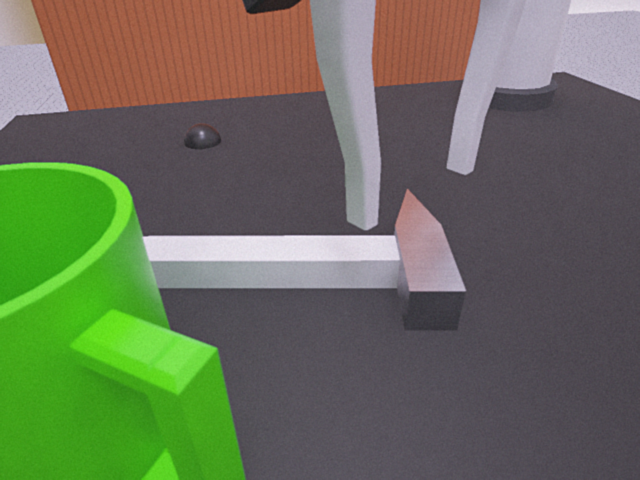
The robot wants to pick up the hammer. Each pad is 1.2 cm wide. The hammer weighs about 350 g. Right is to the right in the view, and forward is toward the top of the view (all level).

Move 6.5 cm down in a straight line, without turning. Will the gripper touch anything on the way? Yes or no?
Yes
